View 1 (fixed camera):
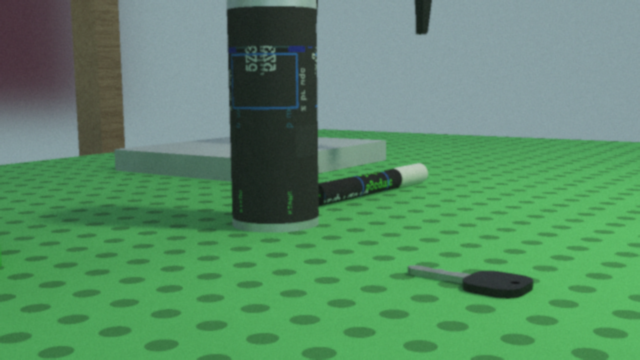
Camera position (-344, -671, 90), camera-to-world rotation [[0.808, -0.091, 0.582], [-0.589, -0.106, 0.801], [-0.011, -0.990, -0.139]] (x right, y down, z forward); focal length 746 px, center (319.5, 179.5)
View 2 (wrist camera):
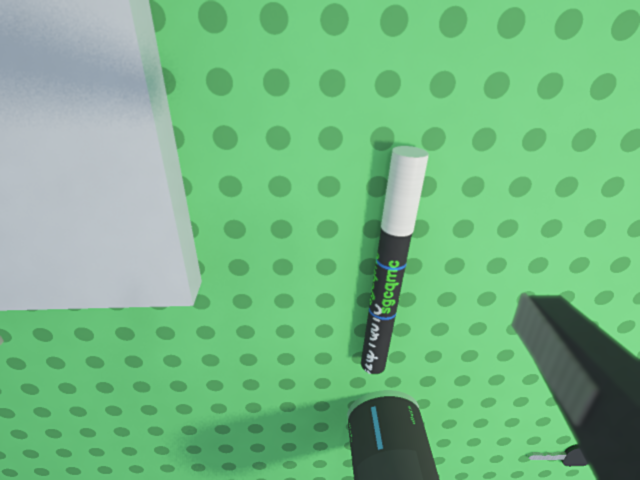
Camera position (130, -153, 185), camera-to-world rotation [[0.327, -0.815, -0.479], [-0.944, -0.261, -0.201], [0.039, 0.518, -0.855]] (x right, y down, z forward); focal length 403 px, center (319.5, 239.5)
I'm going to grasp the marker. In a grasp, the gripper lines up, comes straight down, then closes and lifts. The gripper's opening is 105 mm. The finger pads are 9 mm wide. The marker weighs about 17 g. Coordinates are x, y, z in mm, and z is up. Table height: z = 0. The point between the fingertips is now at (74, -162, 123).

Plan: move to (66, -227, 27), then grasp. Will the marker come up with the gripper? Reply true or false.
false

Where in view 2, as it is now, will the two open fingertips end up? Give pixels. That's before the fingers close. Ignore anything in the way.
(296, 220) and (528, 214)

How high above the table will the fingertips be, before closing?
27 mm
